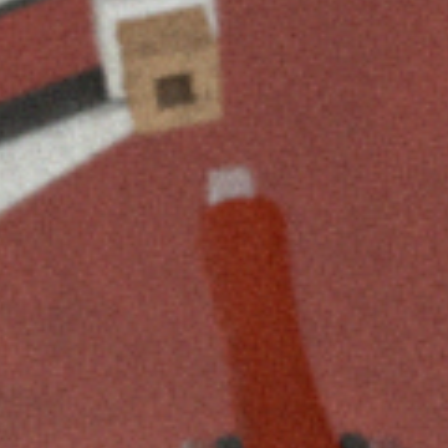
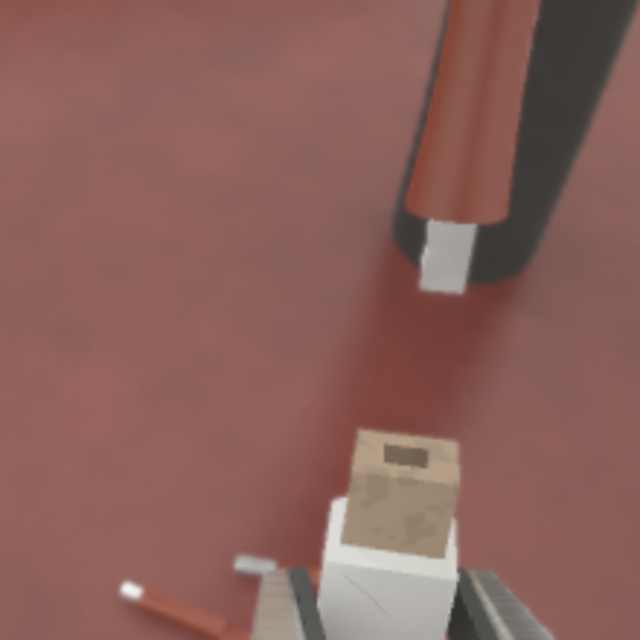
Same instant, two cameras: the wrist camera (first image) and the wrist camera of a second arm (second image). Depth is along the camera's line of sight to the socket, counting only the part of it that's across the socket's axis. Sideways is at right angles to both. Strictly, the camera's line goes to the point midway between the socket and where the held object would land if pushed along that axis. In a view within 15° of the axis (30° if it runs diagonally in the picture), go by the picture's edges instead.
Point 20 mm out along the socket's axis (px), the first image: (208, 206)
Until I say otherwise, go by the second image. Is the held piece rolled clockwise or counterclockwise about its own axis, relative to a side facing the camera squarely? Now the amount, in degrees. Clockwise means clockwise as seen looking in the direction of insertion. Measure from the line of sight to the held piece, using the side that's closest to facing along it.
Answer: Unclear from this view: probably between 15° clockwise and 17° counterclockwise. A closer look or another angle would help.
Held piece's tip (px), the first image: (229, 183)
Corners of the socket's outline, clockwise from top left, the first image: (153, 78), (193, 71), (195, 103), (156, 110)
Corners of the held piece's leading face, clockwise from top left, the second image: (420, 275), (462, 279), (462, 293), (419, 289)
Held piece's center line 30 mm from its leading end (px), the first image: (275, 400)
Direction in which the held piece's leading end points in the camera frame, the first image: [0.01, -0.73, 0.68]
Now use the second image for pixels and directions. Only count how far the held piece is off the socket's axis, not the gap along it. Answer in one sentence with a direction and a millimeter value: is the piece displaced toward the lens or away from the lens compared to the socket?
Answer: It is displaced 2.7 mm away from the lens.
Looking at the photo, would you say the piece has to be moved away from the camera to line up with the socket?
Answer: No
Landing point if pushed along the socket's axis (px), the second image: (410, 445)
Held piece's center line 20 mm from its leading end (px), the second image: (485, 54)
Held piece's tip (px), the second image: (441, 284)
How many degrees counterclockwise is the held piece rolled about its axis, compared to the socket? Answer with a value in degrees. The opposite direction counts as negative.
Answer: -1
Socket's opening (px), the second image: (406, 456)
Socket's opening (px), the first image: (174, 91)
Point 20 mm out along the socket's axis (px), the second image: (443, 256)
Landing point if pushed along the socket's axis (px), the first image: (199, 89)
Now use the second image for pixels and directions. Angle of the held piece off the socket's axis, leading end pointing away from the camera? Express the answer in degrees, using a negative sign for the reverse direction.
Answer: +4
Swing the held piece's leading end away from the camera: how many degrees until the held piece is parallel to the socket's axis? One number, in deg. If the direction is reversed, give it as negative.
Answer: -4
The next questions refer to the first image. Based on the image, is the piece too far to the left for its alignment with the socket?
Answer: No
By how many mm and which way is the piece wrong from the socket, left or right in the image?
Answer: 2.6 mm right
